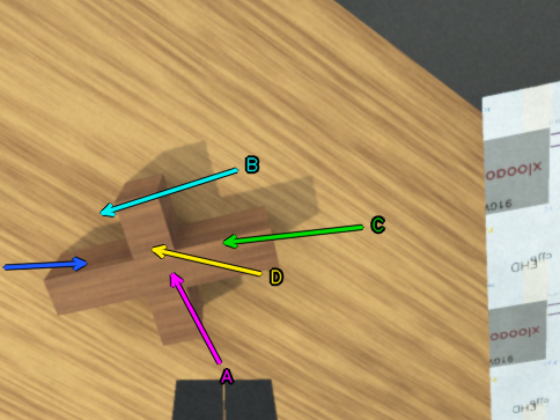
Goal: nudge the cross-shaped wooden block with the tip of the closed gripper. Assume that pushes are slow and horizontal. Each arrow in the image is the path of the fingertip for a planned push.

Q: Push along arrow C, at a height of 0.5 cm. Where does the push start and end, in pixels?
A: From (361, 227) to (225, 242)

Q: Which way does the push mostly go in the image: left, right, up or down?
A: left

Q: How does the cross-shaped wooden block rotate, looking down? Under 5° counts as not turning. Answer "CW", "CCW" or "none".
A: none
